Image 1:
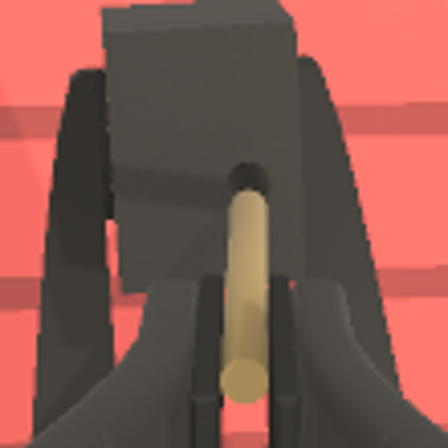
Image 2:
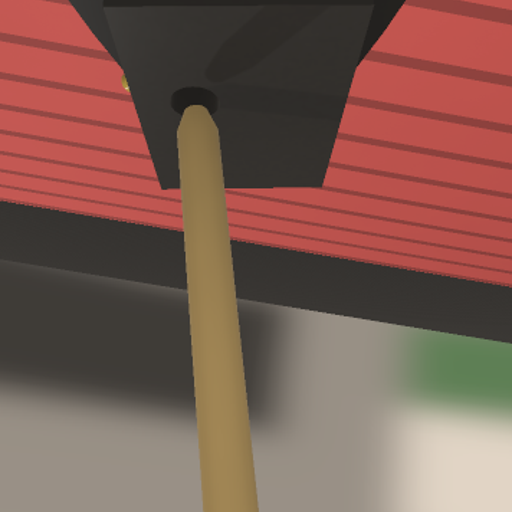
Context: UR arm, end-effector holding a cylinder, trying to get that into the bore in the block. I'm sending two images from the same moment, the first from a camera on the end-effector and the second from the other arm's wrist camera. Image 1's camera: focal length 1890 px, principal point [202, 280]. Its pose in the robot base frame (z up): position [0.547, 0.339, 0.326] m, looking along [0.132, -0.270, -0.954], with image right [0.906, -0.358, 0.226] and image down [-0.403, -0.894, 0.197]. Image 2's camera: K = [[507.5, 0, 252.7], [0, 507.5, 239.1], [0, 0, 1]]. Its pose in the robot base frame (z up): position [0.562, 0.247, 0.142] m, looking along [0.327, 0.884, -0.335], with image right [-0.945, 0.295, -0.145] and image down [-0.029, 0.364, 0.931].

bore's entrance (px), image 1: [248, 183]
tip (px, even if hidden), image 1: [248, 202]
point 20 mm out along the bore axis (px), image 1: [265, 223]
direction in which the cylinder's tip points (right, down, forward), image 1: [0.03, -0.26, 0.96]
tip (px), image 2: [195, 112]
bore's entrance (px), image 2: [194, 103]
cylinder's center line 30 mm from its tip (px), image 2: [223, 430]
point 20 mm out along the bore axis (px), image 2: [189, 285]
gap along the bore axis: 2.4 mm
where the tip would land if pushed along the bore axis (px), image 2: [196, 92]
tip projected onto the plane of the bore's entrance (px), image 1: [246, 197]
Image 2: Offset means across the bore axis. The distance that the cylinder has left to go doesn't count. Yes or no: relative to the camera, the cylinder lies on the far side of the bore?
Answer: No
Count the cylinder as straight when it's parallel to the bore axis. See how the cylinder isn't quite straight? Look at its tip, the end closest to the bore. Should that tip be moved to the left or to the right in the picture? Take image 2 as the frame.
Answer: Right
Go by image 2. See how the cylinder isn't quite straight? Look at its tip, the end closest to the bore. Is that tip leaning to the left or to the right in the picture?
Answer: Left
